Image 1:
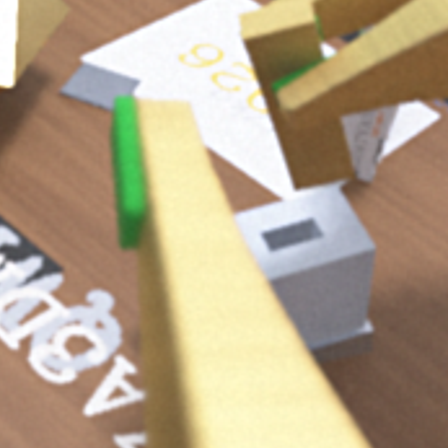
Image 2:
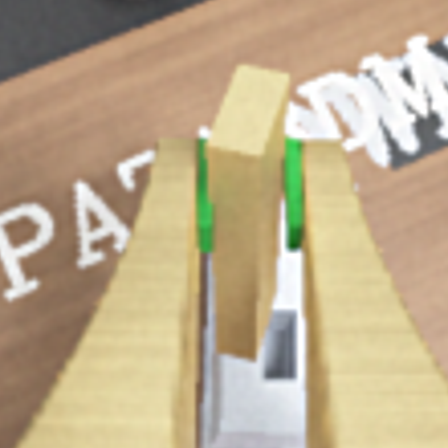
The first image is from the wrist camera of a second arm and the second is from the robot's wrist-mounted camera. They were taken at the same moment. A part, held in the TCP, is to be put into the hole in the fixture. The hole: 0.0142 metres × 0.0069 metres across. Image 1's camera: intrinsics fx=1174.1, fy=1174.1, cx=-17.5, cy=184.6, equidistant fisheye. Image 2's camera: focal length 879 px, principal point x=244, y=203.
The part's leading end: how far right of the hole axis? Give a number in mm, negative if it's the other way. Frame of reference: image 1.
6.1
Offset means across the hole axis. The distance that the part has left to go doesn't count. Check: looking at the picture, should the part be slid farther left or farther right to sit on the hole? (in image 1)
Farther left
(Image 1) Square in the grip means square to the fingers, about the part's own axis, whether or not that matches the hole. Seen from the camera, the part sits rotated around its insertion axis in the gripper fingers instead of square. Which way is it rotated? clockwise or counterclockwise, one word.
clockwise
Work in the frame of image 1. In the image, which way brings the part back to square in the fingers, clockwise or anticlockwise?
anticlockwise
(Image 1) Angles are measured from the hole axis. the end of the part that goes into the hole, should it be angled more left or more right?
left
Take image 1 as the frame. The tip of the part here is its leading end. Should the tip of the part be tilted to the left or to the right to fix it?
The tip should be tilted to the left.
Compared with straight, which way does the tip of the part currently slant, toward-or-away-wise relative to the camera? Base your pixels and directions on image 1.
Away from the camera
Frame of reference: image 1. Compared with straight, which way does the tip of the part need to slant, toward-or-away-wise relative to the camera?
Toward the camera
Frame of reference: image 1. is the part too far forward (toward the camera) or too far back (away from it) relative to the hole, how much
too far forward, 7.2 mm
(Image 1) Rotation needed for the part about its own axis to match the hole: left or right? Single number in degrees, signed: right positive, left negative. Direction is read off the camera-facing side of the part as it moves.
16
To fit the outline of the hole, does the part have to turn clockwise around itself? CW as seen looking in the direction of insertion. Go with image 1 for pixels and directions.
no
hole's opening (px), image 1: x=292, y=234
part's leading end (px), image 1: x=322, y=172
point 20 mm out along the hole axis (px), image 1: x=295, y=173
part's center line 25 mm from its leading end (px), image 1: x=301, y=103
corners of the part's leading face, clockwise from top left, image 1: x=289, y=167, x=350, y=153, x=356, y=178, x=294, y=192
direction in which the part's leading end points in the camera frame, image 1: [0.39, 0.55, 0.74]
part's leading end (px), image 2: x=248, y=321
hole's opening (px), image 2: x=279, y=344
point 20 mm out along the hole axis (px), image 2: x=295, y=320
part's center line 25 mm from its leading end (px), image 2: x=248, y=234
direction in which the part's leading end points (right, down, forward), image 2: [0.00, 0.61, 0.79]
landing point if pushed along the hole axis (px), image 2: x=233, y=354
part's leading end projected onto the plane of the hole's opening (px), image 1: x=316, y=258
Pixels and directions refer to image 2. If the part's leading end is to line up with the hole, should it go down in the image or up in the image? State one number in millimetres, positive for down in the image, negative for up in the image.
-2.2
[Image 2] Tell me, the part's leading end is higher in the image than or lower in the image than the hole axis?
lower
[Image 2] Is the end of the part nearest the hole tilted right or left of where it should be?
right
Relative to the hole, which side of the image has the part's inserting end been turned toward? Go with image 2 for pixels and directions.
Right
